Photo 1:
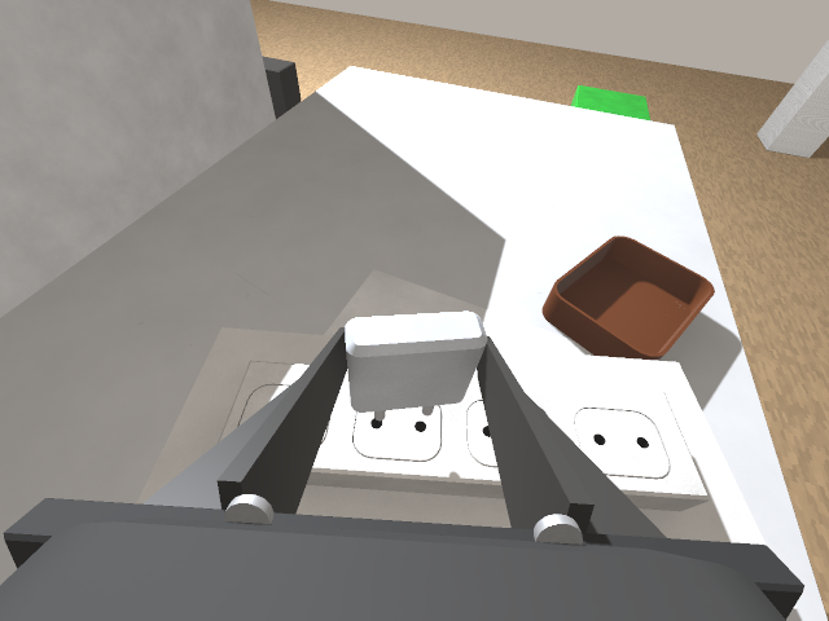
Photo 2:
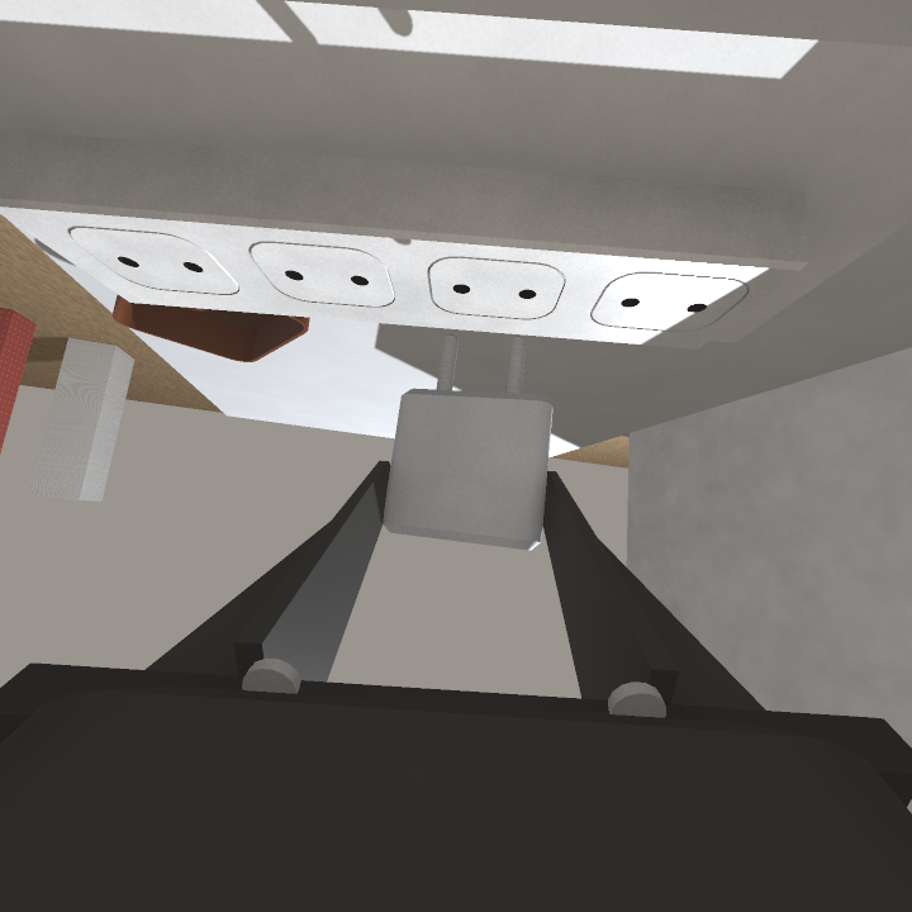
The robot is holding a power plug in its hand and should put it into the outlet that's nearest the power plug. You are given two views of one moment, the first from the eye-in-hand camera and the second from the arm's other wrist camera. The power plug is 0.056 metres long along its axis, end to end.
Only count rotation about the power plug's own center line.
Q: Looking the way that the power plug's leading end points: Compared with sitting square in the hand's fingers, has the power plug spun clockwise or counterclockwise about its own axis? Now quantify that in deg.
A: counterclockwise, 12°
